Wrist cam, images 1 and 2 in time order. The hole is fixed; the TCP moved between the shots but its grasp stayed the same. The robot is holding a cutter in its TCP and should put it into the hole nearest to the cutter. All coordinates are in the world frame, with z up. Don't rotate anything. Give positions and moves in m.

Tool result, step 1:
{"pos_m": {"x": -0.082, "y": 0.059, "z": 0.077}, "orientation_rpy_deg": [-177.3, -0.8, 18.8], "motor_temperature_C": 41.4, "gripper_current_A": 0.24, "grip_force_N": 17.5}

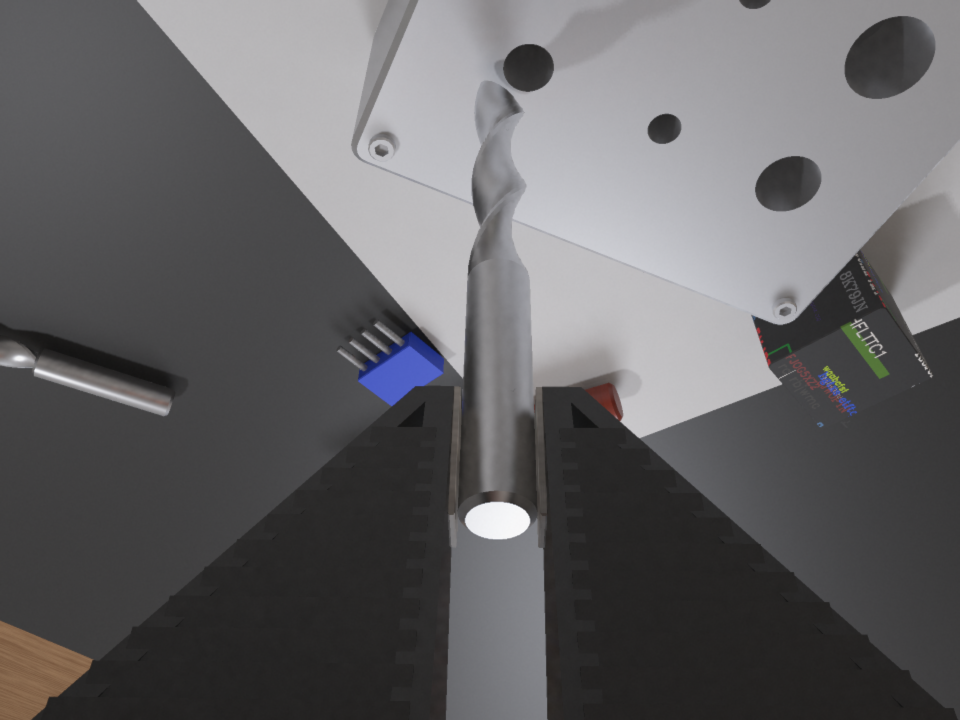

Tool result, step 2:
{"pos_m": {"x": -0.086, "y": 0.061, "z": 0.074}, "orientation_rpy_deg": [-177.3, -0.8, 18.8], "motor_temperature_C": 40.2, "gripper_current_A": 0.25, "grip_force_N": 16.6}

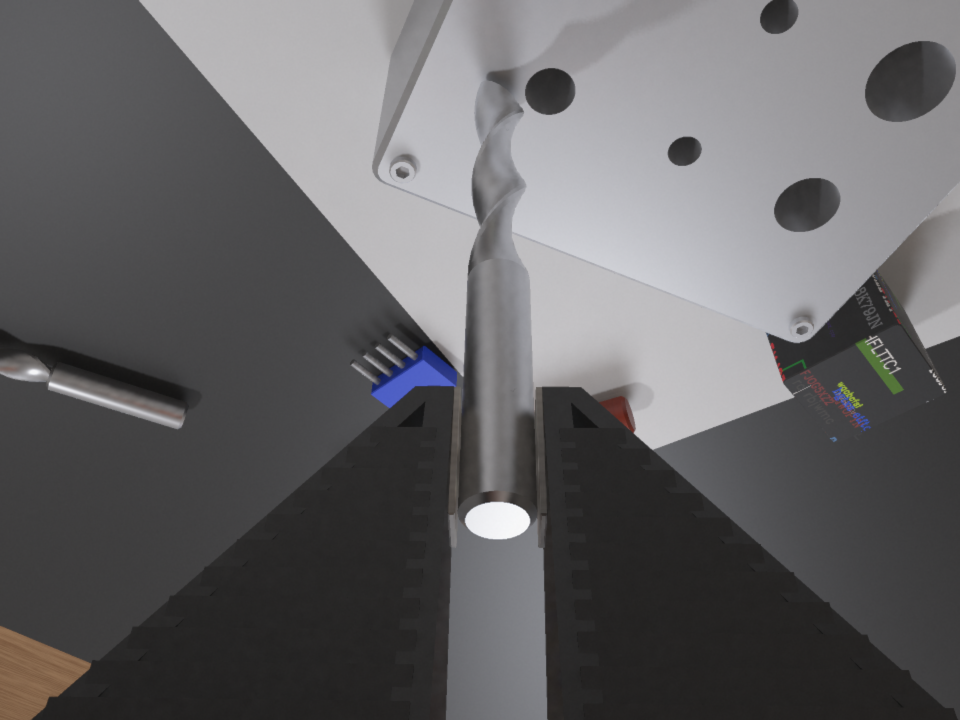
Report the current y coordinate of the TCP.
0.061
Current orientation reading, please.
[-177.3, -0.8, 18.8]
